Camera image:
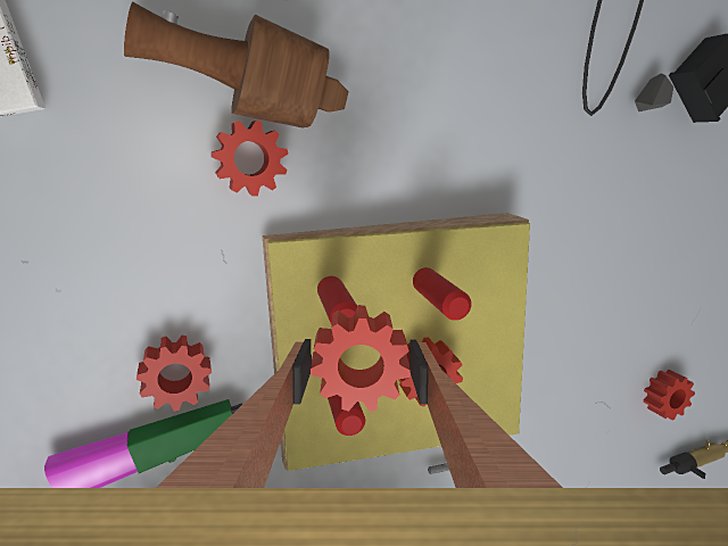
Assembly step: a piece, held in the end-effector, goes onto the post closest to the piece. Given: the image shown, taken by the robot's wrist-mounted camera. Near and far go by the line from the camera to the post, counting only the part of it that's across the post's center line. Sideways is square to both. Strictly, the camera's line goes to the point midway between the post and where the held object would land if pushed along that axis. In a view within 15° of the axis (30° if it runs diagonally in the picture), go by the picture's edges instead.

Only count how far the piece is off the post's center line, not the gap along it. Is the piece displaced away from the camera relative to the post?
Yes
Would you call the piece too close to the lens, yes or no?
No
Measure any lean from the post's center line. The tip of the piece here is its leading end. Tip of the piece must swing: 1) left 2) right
1
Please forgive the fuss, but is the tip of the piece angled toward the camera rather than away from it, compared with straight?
No
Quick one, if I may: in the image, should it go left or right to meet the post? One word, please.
right
